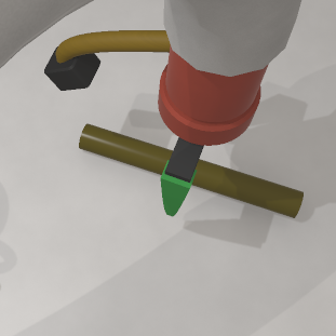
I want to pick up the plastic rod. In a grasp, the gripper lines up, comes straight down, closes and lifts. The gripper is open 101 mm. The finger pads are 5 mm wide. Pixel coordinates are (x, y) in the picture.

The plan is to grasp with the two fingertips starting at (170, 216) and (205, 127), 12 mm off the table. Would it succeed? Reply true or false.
true
